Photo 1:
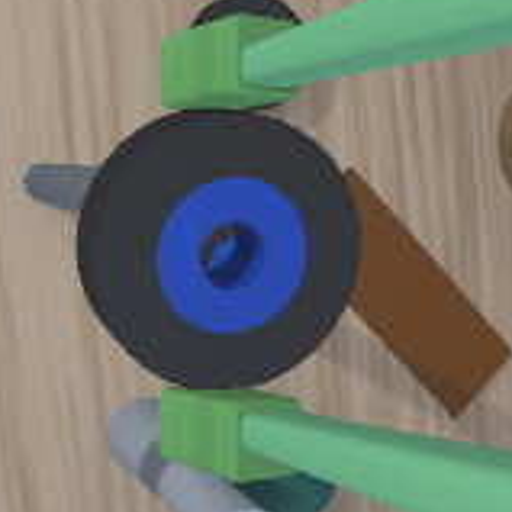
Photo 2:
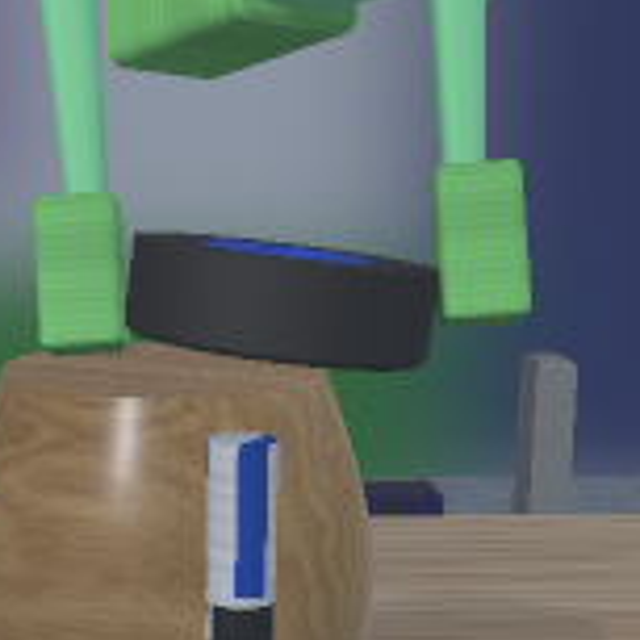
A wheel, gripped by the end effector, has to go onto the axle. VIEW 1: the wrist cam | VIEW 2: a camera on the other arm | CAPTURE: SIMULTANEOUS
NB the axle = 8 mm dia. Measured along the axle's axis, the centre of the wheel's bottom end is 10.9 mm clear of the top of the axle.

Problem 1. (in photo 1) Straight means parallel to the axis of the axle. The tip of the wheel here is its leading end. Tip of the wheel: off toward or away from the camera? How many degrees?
Toward, 4°
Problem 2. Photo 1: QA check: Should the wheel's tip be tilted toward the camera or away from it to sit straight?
The tip should be tilted 4° away from the camera.
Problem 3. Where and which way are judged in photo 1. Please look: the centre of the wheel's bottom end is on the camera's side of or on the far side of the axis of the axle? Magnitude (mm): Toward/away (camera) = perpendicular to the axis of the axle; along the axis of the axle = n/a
camera's side, 0.3 mm
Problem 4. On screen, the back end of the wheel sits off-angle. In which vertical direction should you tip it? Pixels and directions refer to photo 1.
Up
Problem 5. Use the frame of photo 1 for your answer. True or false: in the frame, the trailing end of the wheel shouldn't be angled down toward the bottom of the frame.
True
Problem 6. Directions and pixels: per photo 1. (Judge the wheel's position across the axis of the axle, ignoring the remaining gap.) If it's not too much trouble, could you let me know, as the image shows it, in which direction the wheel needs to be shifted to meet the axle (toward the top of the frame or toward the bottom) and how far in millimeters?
Toward the top of the frame, 3.4 mm
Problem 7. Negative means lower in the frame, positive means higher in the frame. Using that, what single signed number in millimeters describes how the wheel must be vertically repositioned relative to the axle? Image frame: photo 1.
+3.4 mm
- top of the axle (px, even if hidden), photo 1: (189, 209)
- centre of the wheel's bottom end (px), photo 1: (204, 239)
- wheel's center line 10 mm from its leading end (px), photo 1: (231, 254)
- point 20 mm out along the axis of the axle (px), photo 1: (234, 218)
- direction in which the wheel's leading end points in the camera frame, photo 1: [-0.29, -0.19, 0.94]
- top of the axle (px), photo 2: (243, 439)
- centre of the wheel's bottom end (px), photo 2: (274, 346)
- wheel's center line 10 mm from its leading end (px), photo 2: (286, 256)
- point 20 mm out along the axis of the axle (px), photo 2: (246, 263)
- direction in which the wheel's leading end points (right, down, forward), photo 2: [-0.11, 0.97, 0.20]
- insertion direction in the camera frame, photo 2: [0.00, 0.97, 0.23]
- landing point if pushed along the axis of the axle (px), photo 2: (271, 441)
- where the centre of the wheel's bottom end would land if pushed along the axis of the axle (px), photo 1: (182, 233)
